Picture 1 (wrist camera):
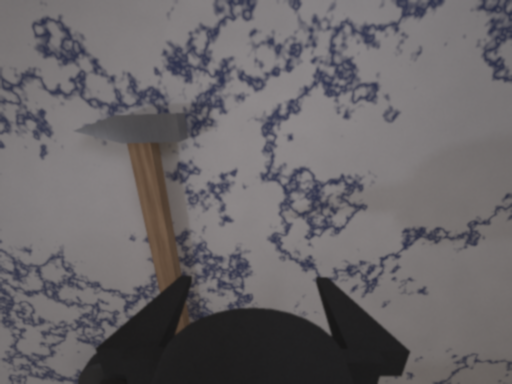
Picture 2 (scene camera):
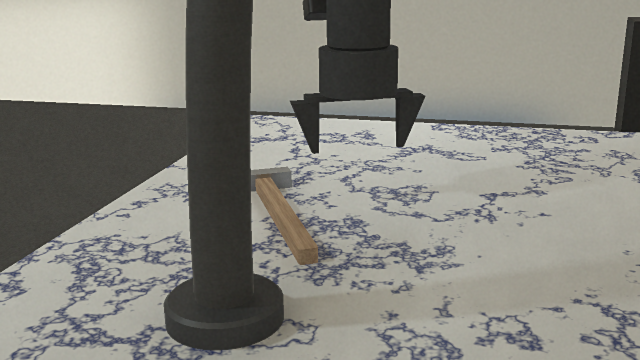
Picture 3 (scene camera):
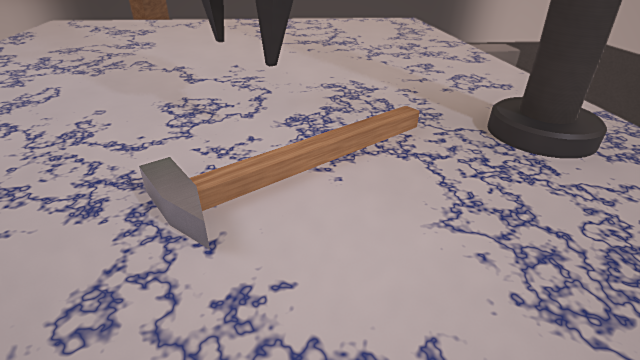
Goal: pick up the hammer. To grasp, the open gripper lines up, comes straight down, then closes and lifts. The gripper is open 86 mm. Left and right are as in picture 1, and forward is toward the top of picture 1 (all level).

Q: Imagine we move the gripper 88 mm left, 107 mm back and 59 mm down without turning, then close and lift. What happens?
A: It swings in the fingers, since they grip too far from its center of mass.

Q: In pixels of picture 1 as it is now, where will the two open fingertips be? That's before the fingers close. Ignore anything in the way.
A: [136, 319] and [214, 319]

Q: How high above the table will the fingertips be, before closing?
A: 6 mm

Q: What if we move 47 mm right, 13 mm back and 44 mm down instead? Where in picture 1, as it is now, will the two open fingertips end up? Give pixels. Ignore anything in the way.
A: [259, 255] and [355, 256]

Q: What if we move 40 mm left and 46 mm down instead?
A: [160, 241] and [257, 242]

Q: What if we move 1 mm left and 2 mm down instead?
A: [190, 276] and [313, 277]

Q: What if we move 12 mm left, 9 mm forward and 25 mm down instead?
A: [184, 246] and [294, 247]

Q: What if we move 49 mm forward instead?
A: [184, 214] and [323, 215]

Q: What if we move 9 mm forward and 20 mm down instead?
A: [197, 249] and [310, 250]

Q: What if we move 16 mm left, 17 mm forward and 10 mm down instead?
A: [170, 247] and [291, 249]
